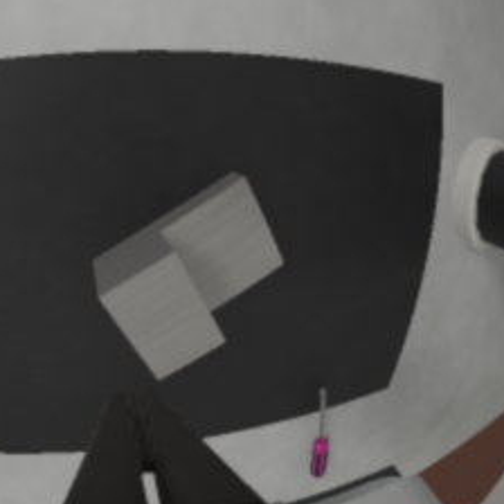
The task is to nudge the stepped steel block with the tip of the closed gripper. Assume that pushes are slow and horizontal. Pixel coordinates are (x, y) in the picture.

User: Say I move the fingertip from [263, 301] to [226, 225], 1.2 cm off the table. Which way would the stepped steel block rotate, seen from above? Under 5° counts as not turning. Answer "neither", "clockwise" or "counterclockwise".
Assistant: counterclockwise
